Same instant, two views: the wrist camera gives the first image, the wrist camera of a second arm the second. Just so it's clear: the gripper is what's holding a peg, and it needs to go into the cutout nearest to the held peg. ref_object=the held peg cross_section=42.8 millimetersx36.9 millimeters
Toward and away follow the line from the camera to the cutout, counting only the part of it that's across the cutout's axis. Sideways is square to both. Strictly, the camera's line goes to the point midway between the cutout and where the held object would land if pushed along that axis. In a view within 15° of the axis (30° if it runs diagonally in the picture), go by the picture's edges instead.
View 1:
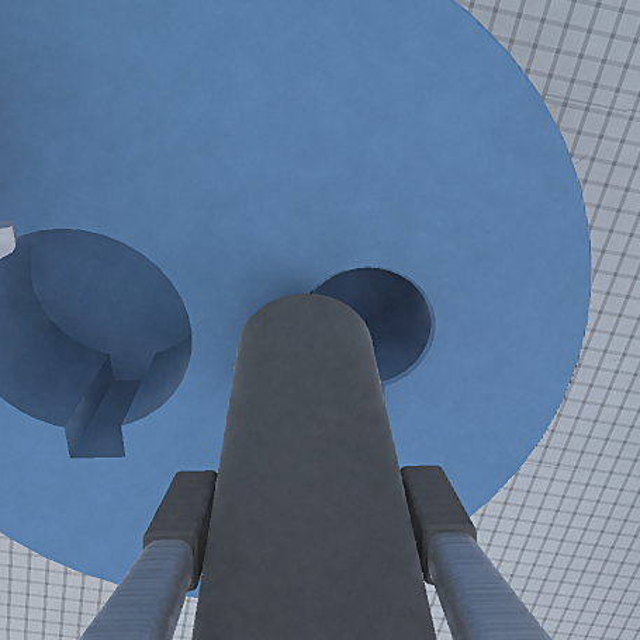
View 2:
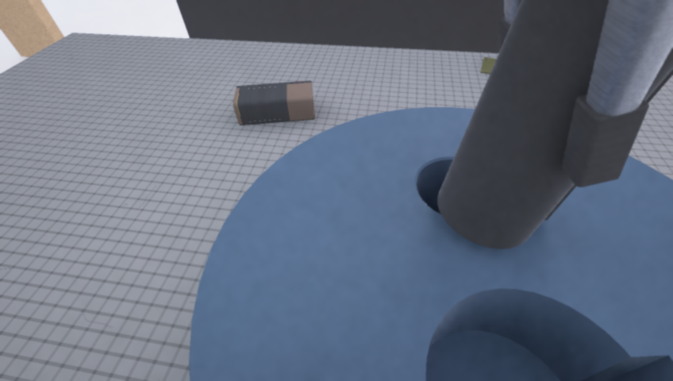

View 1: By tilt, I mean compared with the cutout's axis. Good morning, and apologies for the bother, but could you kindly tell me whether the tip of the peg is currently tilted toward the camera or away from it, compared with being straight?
Toward
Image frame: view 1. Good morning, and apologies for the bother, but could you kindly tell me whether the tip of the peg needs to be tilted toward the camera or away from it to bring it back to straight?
Away
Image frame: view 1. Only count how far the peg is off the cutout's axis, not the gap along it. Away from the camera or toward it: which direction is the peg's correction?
Toward the camera.
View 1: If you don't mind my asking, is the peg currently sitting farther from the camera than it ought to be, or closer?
farther
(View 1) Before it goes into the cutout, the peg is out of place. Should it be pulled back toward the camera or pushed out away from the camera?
Pulled back
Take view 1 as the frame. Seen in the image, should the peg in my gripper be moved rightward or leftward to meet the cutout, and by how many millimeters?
Rightward, 17 mm
